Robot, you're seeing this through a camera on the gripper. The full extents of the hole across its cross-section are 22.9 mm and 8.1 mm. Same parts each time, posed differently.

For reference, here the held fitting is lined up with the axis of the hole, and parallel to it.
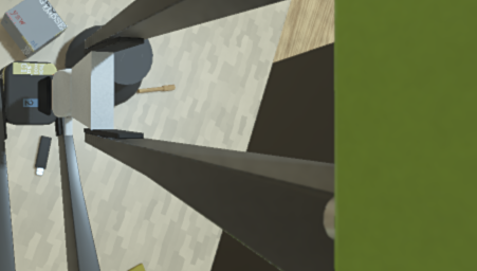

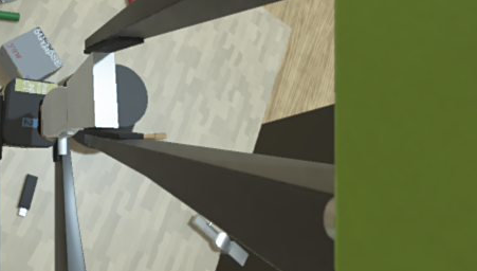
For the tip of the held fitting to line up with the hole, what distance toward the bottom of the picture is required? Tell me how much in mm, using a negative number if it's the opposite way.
-3
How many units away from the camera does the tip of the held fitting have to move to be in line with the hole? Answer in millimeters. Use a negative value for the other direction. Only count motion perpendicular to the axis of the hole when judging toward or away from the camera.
5
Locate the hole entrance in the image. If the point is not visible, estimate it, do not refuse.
(45, 116)
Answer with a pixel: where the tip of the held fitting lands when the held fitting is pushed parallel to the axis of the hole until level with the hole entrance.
(37, 124)

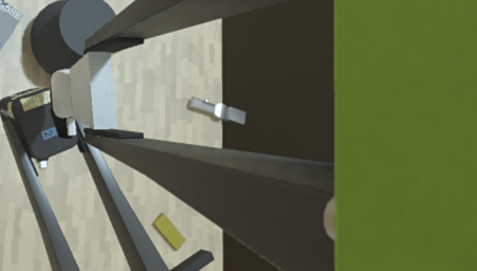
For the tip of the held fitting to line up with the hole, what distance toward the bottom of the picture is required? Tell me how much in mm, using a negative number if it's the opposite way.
14
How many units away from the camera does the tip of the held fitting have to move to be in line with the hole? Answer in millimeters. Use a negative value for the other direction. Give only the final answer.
8
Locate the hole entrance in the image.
(60, 121)
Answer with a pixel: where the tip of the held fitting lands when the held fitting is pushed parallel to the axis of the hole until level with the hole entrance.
(47, 95)

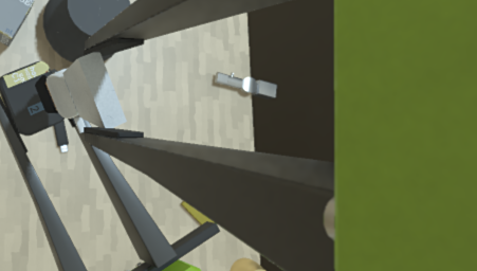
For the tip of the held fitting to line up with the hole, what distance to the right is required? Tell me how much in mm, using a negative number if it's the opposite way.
0
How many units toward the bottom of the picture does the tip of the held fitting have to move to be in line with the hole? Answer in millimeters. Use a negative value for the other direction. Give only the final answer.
0
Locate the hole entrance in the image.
(46, 96)
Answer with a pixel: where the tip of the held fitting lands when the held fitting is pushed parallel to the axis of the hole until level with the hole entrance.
(47, 95)
